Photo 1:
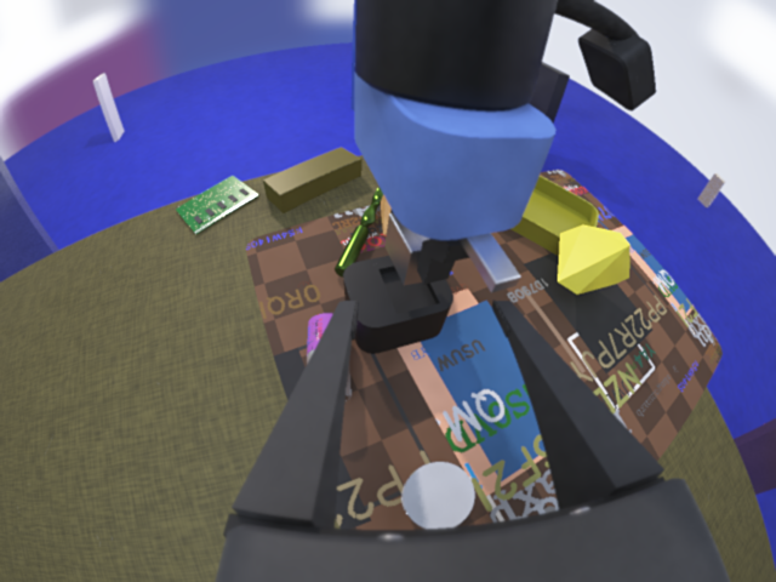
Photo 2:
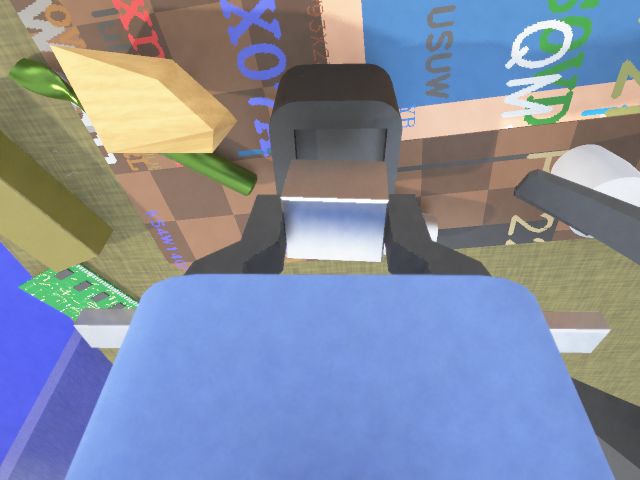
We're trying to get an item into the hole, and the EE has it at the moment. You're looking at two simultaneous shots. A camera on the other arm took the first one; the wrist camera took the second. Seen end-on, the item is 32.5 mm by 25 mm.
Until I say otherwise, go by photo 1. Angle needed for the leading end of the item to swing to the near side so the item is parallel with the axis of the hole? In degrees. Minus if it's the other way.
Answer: -4.8
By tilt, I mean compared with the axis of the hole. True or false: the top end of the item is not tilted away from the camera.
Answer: False
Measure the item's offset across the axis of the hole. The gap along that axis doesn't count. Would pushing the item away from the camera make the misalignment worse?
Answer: Yes
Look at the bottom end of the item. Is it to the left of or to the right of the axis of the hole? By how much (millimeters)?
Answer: 0 mm
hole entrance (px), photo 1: (408, 285)
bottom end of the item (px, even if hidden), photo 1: (413, 262)
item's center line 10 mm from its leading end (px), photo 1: (416, 249)
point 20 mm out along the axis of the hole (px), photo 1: (412, 264)
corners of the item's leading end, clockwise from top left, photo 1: (385, 246), (421, 242), (443, 278), (404, 285)
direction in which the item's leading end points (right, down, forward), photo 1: [-0.12, 0.65, 0.75]
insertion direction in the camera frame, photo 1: [-0.07, 0.59, 0.80]
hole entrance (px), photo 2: (340, 160)
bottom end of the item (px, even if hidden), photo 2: (338, 190)
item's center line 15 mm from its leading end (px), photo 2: (335, 214)
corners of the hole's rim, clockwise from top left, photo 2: (293, 129), (387, 128), (381, 188), (298, 189)
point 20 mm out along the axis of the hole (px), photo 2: (340, 190)
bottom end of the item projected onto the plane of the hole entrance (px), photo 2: (337, 158)
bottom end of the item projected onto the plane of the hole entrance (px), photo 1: (409, 284)
